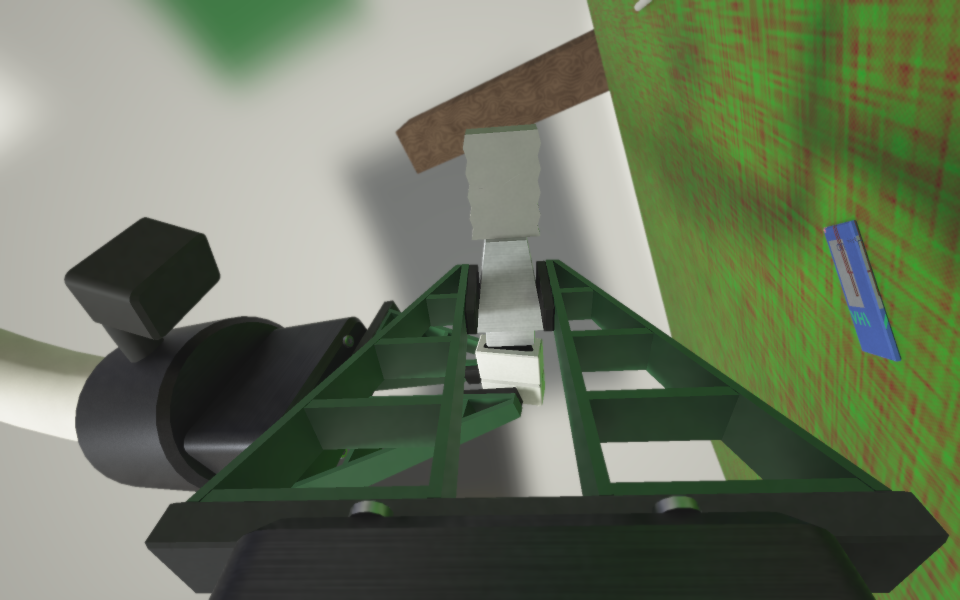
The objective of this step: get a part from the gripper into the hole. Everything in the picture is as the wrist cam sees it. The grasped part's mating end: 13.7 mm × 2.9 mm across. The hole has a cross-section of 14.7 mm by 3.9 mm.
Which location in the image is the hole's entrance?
[508, 344]

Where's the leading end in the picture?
[510, 342]

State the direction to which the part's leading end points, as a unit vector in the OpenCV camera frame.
[0.08, 0.82, 0.56]

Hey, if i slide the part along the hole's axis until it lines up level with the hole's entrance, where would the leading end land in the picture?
[510, 344]

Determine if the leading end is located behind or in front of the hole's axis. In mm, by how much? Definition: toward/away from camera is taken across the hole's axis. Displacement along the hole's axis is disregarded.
0 mm

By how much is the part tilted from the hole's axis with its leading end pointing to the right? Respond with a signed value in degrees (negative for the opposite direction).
-4

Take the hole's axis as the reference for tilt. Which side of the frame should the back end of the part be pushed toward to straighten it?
Left

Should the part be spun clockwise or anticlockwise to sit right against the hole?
clockwise

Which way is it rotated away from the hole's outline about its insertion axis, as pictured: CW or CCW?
CCW

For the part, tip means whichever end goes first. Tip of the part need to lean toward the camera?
No

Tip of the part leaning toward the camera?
Yes
